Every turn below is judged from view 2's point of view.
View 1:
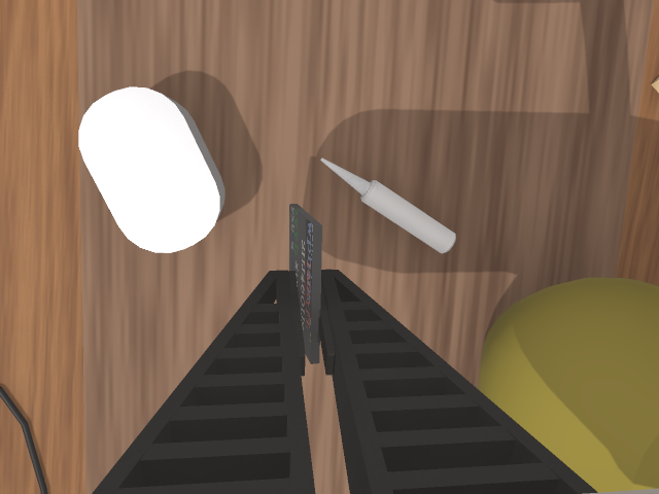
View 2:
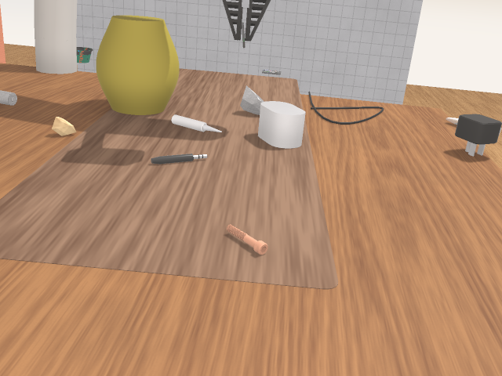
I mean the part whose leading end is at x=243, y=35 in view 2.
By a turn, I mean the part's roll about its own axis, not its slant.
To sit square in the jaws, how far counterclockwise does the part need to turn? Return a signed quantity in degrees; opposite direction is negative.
-8
